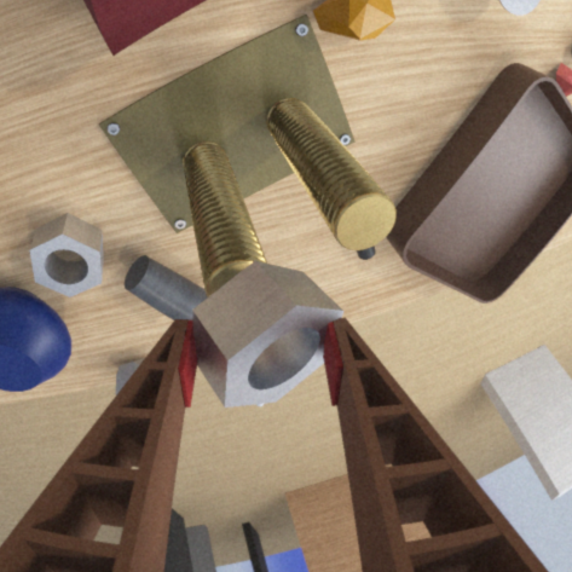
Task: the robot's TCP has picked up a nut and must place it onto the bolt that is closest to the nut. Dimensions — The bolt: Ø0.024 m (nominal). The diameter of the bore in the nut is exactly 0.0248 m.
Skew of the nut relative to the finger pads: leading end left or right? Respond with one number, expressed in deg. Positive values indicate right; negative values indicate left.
-32

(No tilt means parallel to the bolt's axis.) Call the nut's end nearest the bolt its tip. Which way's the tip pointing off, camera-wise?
Toward the camera.

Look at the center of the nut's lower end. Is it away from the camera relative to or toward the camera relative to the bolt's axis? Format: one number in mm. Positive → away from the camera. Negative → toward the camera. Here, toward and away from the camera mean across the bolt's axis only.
-2

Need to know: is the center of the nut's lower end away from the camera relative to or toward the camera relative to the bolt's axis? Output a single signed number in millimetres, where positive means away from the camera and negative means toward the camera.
-2
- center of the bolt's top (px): (240, 288)
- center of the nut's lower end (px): (248, 315)
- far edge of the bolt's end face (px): (245, 309)
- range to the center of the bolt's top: 15.0 cm
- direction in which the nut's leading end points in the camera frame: [-0.53, -0.50, 0.68]
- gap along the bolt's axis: 15 mm
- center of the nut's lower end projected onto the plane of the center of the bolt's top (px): (239, 283)
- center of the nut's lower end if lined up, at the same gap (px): (248, 319)
